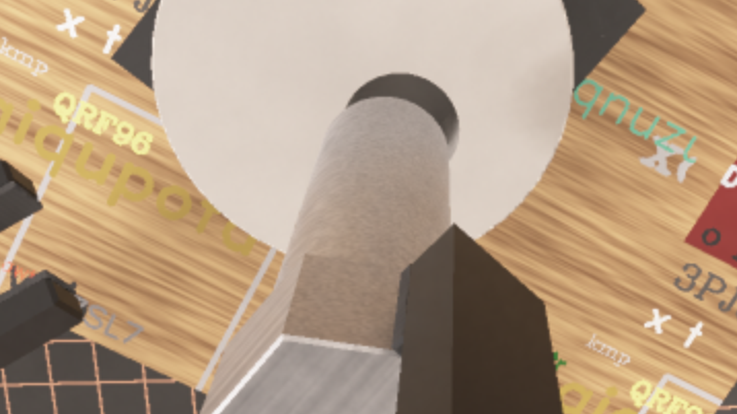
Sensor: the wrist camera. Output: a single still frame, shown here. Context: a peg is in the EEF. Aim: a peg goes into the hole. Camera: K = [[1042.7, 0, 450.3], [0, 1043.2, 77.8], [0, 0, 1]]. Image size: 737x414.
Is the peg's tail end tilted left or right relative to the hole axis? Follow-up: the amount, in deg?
right, 1°
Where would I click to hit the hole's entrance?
[400, 130]
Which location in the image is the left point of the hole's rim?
[341, 119]
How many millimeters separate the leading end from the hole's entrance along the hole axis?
25.4 mm
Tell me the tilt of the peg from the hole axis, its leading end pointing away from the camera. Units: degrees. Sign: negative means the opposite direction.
-1
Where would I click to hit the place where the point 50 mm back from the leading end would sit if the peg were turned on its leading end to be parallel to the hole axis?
[366, 247]
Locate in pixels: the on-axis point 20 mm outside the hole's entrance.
[395, 156]
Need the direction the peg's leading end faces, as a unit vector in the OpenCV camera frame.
[-0.01, -0.27, 0.96]
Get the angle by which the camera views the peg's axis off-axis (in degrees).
20°
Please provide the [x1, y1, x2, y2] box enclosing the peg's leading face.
[329, 102, 440, 207]
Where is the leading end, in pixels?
[385, 155]
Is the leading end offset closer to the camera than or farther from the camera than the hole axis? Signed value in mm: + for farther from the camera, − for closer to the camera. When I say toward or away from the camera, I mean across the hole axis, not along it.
-1.8
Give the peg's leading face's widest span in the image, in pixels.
111 px
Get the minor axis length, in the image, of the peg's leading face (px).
104 px
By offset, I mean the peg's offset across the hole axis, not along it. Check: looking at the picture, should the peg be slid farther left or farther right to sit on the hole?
Farther right
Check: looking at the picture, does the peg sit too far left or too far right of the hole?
Too far left
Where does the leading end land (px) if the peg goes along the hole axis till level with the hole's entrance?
[391, 121]
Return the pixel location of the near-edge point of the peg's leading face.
[394, 103]
